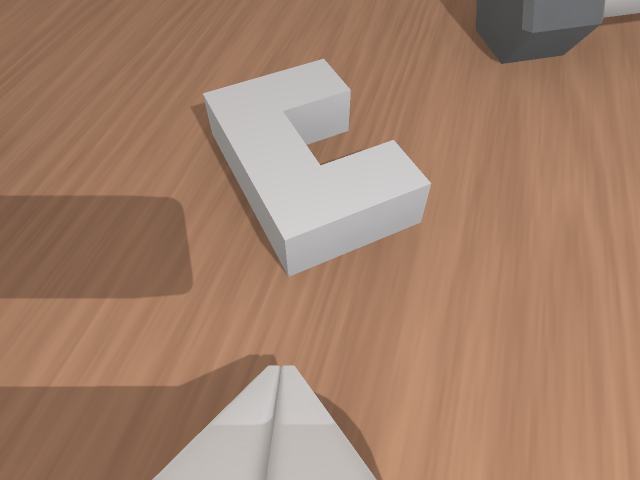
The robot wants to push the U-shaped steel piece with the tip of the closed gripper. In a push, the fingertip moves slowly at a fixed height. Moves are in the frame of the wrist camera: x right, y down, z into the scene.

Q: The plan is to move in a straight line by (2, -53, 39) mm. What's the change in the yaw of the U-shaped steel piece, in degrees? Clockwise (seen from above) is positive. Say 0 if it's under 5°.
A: 0

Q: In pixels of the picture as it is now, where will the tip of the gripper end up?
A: (298, 189)
